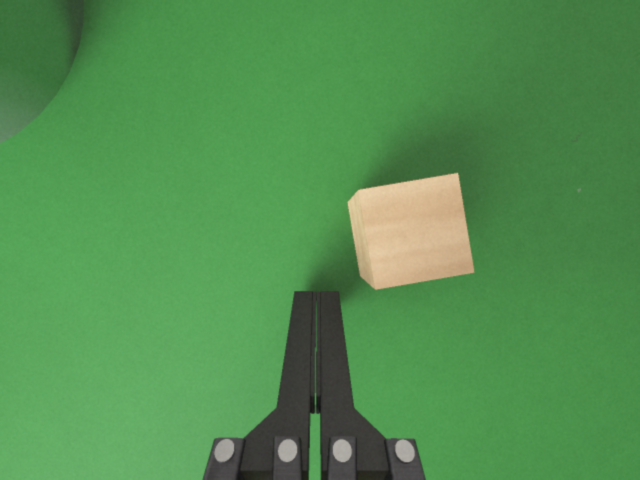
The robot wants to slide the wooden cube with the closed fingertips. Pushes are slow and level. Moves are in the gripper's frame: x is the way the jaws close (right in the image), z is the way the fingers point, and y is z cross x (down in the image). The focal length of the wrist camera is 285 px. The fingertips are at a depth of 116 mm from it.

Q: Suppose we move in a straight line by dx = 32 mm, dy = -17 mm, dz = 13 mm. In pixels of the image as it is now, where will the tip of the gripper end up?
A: (396, 248)

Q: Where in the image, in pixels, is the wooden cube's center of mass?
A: (401, 232)

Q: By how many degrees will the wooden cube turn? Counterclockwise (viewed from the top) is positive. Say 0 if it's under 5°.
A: 39
